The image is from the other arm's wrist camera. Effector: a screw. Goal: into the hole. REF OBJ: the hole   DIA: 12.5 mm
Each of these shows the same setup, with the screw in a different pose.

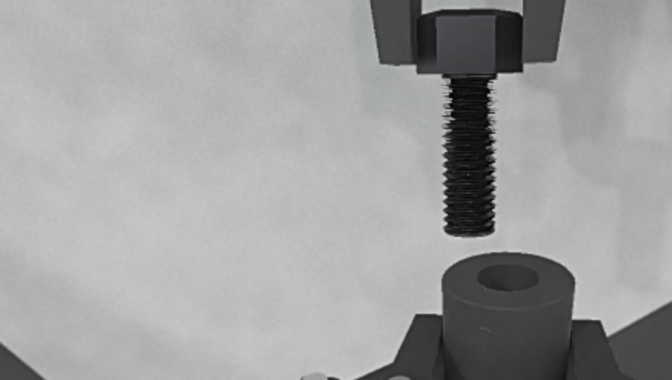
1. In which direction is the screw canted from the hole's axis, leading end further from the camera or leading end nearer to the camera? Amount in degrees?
nearer, 8 degrees
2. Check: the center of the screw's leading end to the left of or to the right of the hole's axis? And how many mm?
left, 8 mm
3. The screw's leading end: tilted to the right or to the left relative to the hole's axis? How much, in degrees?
0 degrees

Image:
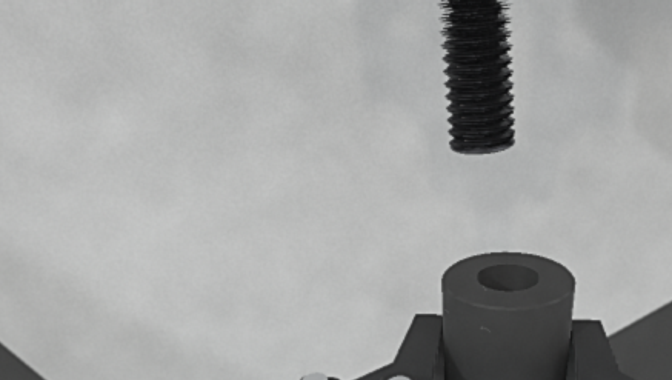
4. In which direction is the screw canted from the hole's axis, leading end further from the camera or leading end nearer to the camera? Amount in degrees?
0 degrees
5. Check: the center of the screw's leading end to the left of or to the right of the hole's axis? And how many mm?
left, 5 mm
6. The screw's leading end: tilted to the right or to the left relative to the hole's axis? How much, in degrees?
right, 4 degrees

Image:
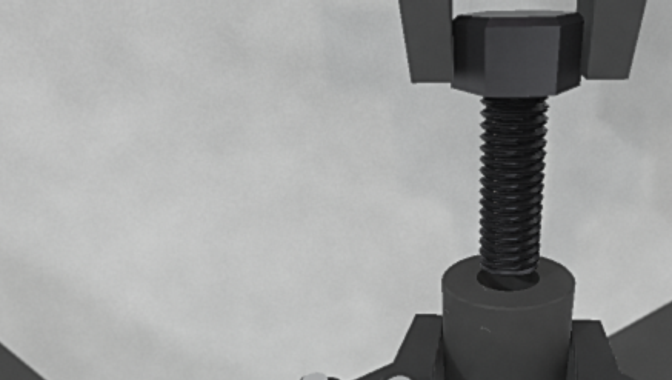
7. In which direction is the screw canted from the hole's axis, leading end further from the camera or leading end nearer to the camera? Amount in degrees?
0 degrees
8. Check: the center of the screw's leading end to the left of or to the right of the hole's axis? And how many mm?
0 mm
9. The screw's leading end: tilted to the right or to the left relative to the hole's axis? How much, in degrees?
0 degrees

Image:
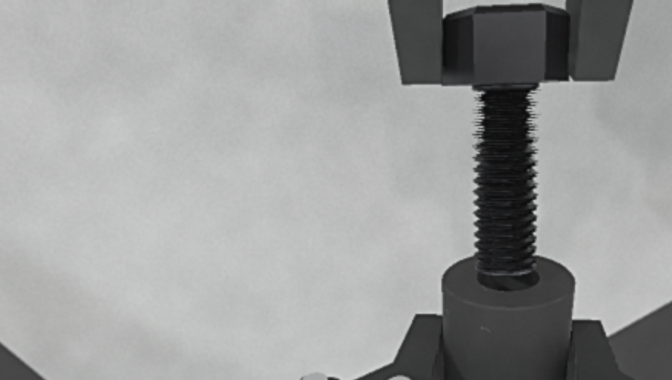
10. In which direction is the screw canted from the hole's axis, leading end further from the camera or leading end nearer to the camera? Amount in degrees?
nearer, 9 degrees
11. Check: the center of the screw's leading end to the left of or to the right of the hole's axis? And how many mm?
left, 1 mm
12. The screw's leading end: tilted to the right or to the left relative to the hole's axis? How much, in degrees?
right, 2 degrees
